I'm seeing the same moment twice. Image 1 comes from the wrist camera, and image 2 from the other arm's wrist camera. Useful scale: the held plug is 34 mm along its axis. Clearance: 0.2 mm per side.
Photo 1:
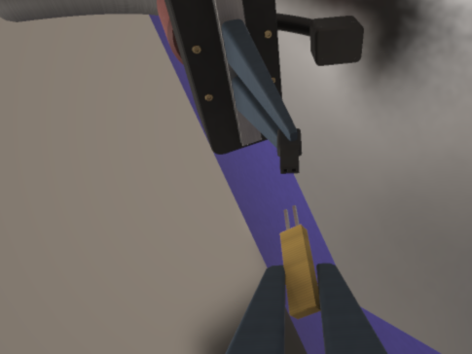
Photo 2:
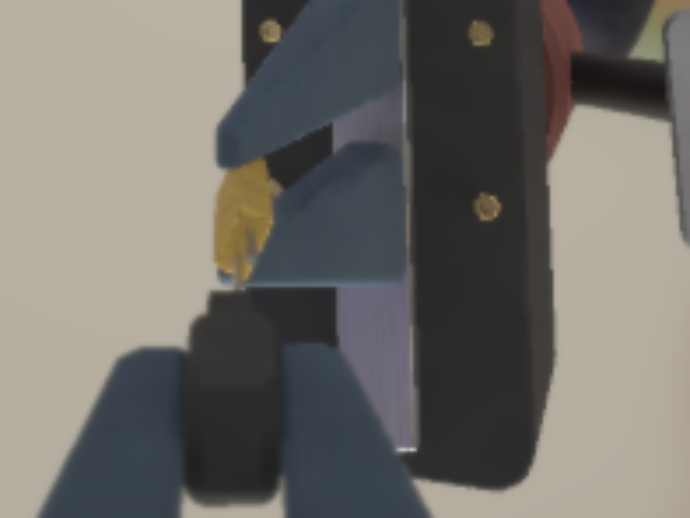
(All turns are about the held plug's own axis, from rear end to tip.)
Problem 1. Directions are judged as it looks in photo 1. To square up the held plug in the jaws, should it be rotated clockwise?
Yes

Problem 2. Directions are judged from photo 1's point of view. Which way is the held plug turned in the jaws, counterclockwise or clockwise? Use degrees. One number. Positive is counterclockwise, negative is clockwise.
26.0
